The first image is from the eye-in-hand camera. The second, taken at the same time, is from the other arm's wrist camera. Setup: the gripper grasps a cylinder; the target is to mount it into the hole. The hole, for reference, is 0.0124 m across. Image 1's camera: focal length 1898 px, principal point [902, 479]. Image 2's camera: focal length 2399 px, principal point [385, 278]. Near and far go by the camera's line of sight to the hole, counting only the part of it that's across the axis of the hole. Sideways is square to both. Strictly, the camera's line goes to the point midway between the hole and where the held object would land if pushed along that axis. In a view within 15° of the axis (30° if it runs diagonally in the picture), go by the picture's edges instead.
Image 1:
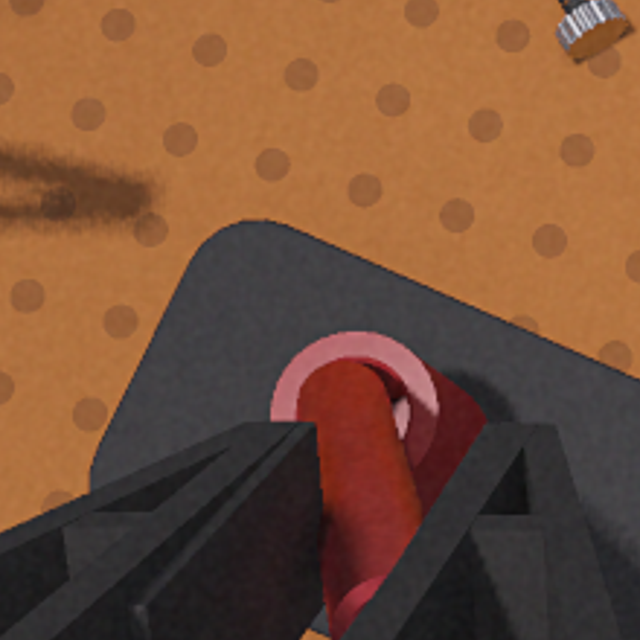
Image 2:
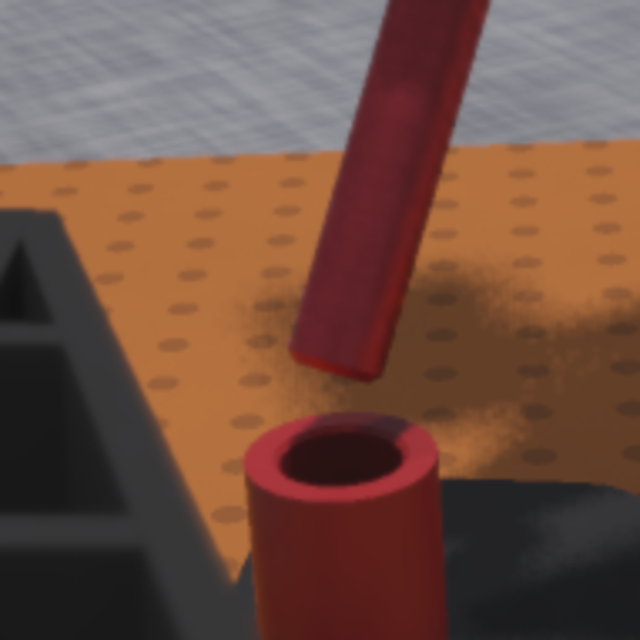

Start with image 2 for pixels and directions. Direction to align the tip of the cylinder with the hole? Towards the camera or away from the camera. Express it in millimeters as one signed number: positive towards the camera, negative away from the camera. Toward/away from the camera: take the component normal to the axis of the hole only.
+1

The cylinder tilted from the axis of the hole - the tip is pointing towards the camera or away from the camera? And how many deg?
Towards, 24°

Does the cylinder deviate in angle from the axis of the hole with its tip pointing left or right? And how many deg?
Left, 20°

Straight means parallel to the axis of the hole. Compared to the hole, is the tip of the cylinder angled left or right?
Left.
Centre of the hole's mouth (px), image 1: [354, 413]
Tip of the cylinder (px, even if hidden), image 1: [342, 400]
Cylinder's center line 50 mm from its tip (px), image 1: [377, 556]
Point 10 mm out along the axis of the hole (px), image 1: [329, 400]
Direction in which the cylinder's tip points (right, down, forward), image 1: [-0.32, -0.31, 0.89]
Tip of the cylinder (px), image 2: [331, 373]
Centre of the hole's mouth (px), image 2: [340, 455]
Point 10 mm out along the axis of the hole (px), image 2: [334, 363]
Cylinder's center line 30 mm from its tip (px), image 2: [416, 79]
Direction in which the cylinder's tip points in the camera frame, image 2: [-0.28, 0.96, -0.03]
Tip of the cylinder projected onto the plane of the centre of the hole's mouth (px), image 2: [337, 450]
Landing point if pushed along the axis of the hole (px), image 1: [362, 411]

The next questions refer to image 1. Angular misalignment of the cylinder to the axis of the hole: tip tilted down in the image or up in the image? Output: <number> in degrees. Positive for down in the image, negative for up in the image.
-12
